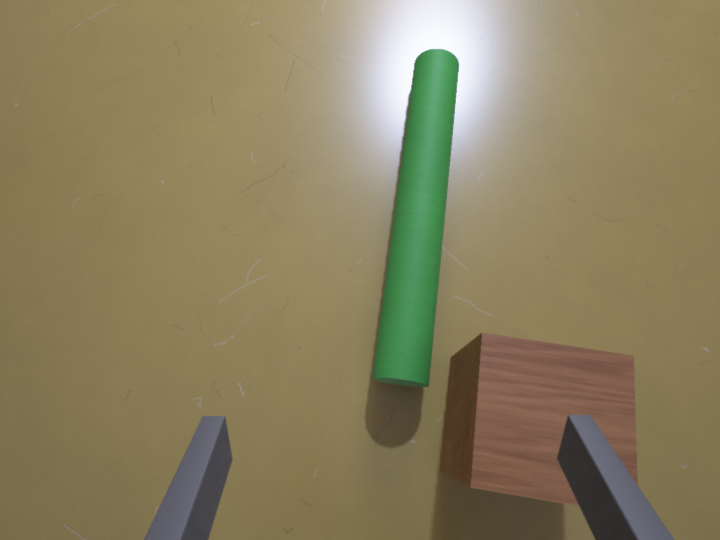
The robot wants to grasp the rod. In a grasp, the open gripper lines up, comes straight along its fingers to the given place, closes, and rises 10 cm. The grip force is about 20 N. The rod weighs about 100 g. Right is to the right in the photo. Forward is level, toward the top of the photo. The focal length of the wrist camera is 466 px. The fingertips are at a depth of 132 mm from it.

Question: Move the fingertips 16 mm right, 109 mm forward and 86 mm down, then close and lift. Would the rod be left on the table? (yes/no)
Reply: no
